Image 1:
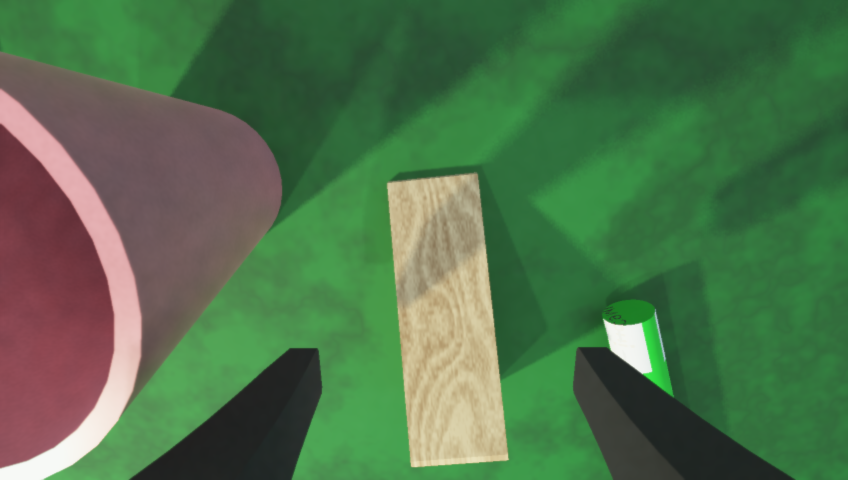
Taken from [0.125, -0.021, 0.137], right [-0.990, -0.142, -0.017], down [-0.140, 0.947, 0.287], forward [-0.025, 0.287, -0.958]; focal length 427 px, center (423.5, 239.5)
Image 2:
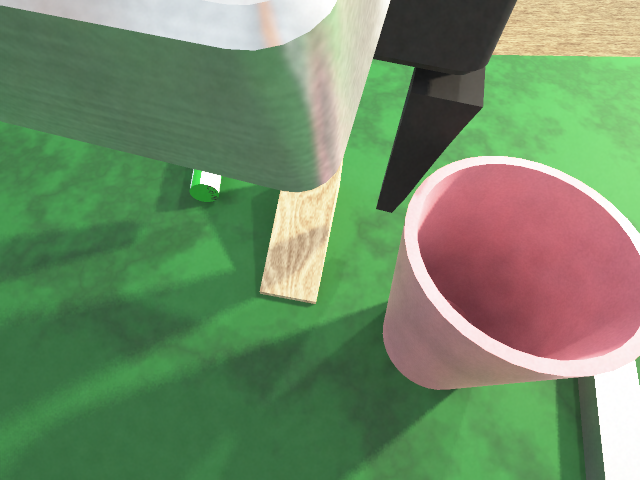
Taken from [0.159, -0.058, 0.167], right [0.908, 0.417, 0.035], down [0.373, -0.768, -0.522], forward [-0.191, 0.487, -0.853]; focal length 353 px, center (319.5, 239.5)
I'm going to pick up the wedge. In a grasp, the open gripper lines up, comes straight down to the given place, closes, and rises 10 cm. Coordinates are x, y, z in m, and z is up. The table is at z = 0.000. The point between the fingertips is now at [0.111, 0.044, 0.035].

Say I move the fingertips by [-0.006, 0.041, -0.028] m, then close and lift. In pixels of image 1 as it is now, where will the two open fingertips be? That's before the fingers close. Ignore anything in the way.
[348, 423] and [538, 423]

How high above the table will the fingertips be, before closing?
0.008 m

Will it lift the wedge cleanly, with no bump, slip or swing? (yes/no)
no

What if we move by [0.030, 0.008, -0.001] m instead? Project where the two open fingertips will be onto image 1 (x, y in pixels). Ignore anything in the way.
[212, 375] and [458, 375]

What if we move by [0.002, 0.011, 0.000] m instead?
[309, 402] and [556, 401]

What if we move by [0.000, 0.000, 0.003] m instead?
[317, 376] and [578, 375]

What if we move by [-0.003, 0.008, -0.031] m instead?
[348, 338] and [548, 337]
